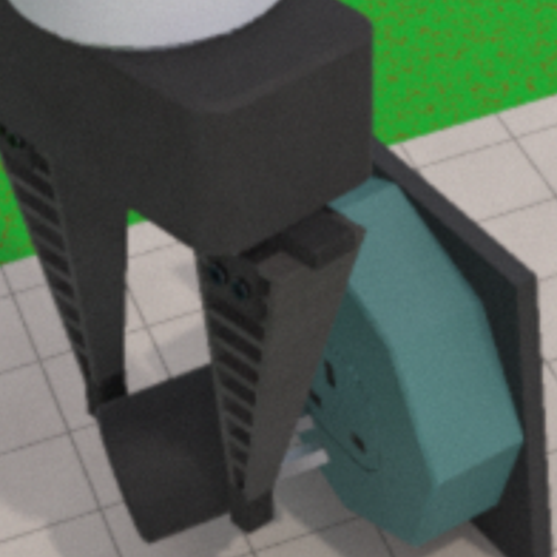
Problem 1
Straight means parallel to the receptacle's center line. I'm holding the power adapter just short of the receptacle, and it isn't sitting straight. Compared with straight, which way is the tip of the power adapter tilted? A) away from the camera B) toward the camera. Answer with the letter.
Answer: B
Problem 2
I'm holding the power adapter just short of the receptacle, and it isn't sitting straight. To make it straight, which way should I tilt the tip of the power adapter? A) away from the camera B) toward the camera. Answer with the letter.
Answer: A
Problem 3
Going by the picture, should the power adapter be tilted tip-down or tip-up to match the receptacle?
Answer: tip-up
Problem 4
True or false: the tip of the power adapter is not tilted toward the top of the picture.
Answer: True
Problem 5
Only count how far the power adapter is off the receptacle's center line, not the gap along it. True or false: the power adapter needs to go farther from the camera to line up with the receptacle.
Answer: False
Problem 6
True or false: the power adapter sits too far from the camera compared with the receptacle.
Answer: True
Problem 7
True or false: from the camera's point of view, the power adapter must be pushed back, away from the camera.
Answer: False
